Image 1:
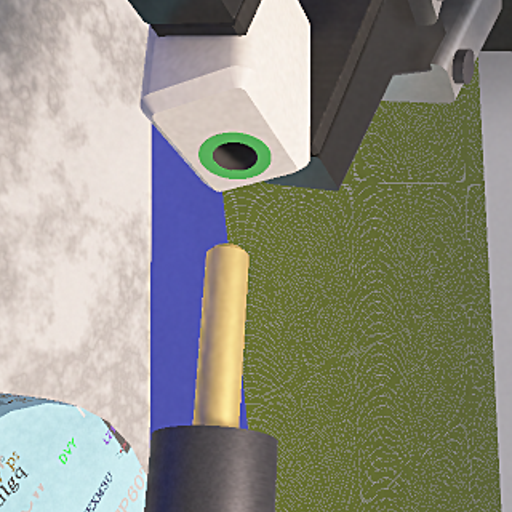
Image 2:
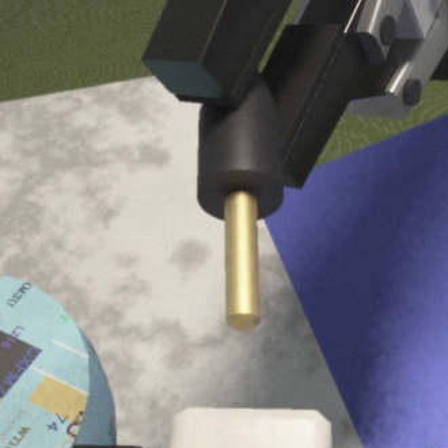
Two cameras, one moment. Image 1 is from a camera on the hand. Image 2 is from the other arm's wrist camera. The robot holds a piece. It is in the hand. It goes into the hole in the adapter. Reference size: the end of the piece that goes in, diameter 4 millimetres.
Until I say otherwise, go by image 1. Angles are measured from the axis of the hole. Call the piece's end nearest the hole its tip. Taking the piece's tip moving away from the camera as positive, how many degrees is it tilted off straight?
-6°
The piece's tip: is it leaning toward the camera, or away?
toward
